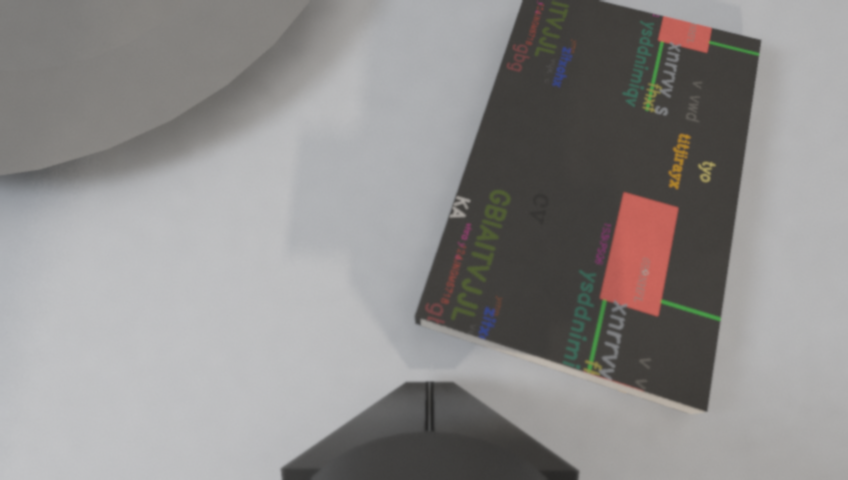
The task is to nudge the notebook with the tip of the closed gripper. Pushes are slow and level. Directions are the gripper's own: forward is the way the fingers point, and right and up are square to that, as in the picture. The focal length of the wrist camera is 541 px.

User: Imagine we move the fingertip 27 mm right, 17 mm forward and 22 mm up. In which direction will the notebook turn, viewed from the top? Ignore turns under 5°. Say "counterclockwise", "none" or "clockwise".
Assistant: none
